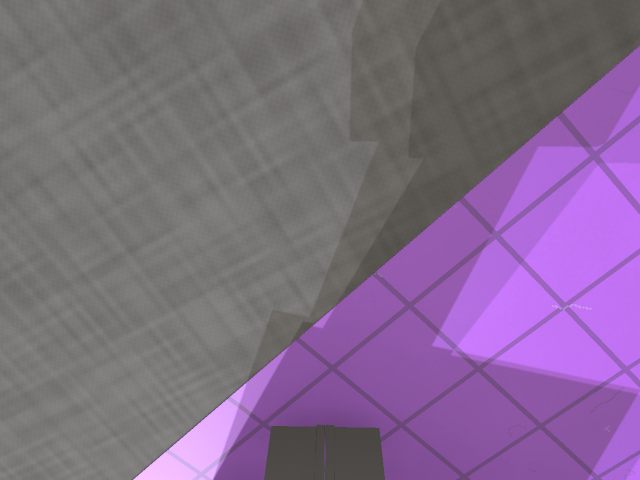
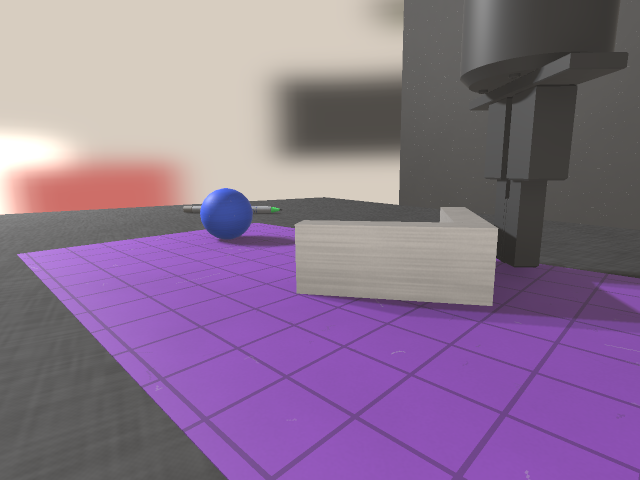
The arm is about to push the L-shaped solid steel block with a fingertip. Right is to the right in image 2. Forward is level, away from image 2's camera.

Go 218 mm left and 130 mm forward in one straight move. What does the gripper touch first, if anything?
The L-shaped solid steel block
